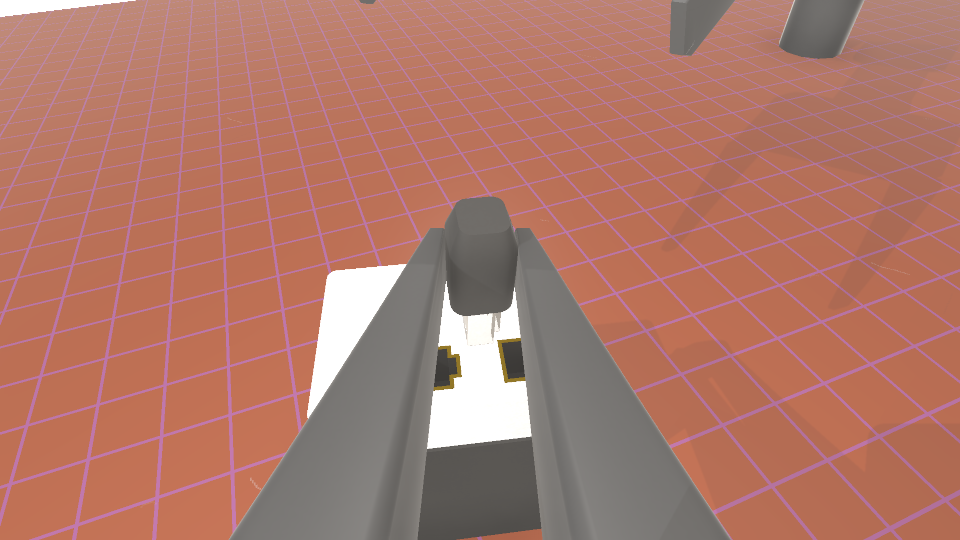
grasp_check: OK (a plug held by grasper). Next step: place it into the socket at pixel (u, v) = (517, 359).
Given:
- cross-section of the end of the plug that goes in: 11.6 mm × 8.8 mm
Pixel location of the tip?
[476, 326]
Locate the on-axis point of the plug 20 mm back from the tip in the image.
[479, 276]
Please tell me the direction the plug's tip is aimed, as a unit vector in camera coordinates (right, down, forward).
[-0.03, 0.67, 0.74]
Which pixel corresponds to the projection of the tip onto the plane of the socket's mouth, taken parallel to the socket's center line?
[477, 354]
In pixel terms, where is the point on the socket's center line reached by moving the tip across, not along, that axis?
[518, 330]
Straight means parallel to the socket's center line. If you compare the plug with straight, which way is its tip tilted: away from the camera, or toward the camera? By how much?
Away from the camera, 5 degrees
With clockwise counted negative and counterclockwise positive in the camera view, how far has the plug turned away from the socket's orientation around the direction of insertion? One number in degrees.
+3°
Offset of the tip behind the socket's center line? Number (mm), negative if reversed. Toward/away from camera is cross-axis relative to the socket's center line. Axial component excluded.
1.3
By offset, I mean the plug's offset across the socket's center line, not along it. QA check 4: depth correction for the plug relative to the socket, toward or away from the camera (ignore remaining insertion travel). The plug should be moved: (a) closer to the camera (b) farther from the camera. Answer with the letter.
a
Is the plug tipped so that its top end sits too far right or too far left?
right
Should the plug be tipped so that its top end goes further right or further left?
left
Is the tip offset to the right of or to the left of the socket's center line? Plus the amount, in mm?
10.9 mm left
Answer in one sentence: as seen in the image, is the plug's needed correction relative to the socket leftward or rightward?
Its needed correction is rightward.
